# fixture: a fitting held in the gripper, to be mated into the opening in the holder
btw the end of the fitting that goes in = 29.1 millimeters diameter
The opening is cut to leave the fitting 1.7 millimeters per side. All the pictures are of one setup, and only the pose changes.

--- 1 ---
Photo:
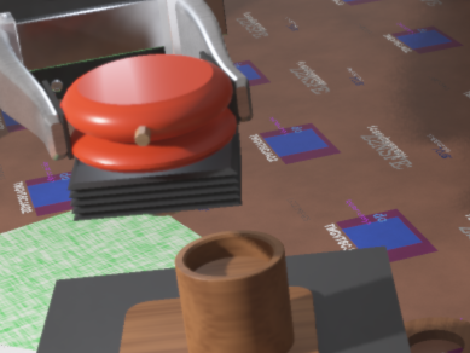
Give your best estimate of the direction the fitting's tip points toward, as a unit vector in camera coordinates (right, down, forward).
[0.07, 0.87, 0.49]
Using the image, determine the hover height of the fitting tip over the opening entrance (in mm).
22

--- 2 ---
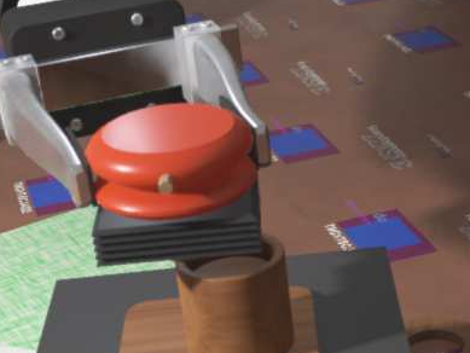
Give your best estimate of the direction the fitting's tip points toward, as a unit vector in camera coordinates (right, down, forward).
[0.07, 0.89, 0.46]
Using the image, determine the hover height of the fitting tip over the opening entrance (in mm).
3

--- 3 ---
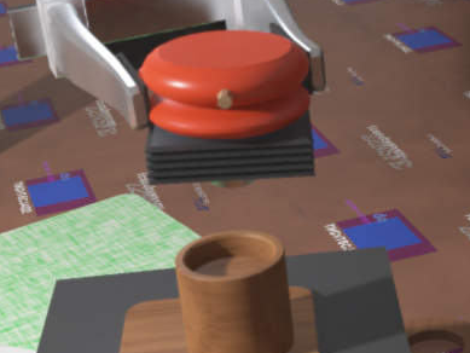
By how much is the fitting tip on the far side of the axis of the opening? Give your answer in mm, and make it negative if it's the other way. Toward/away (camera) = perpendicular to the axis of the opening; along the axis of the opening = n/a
6
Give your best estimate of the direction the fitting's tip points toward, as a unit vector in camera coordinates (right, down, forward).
[0.03, 0.90, 0.43]
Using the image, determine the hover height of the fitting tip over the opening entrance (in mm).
26

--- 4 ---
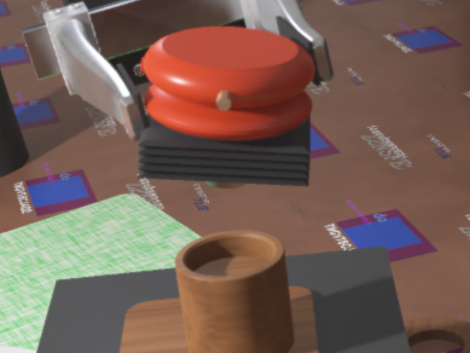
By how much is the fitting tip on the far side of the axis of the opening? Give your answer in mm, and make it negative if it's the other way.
-2
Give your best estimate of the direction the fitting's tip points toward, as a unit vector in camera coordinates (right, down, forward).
[-0.06, 0.89, 0.45]
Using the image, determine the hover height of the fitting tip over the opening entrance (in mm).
30

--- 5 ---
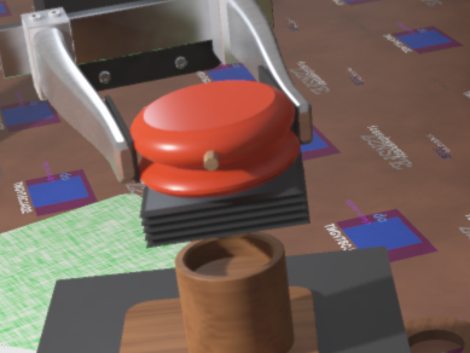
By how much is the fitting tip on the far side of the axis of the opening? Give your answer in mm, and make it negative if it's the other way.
1
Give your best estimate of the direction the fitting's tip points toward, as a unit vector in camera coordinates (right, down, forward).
[0.13, 0.88, 0.46]
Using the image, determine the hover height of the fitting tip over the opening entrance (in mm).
9

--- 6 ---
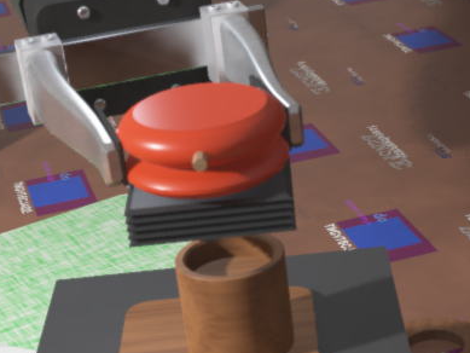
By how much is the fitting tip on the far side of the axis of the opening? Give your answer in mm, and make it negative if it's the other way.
-4
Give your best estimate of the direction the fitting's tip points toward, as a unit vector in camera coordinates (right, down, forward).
[0.08, 0.89, 0.45]
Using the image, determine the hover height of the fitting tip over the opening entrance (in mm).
11

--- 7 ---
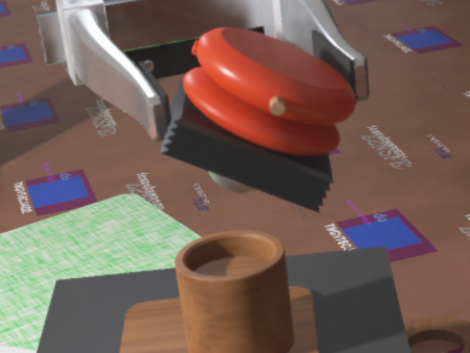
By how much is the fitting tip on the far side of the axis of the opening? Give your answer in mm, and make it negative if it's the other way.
-4
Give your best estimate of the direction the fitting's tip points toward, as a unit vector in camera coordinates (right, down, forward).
[-0.40, 0.85, 0.35]
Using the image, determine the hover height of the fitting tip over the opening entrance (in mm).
30

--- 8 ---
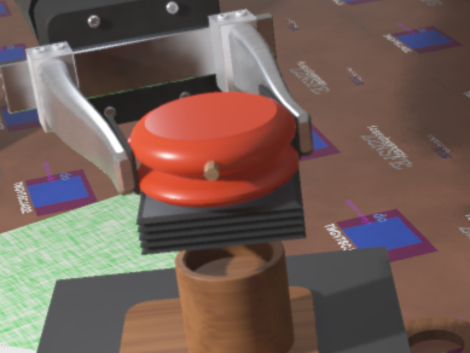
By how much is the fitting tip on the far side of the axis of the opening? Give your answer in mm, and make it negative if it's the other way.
0
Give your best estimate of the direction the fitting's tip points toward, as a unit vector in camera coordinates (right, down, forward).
[0.08, 0.89, 0.45]
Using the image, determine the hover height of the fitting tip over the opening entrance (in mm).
5
